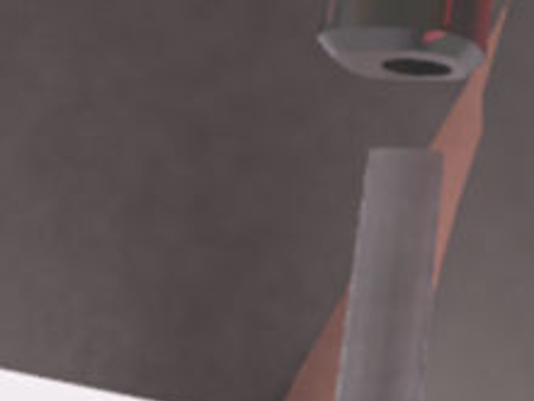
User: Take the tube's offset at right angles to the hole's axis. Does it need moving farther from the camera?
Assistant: Yes.

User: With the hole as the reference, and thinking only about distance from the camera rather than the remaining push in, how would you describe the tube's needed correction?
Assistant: Further from the camera

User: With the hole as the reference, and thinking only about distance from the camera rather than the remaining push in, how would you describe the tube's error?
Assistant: Closer to the camera than the target

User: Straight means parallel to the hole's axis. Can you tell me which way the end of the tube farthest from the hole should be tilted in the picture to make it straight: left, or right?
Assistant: Left

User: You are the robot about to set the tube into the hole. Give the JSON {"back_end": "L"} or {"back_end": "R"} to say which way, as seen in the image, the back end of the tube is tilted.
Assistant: {"back_end": "R"}

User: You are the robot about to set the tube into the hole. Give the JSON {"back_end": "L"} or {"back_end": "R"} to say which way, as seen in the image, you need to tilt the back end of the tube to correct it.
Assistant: {"back_end": "L"}
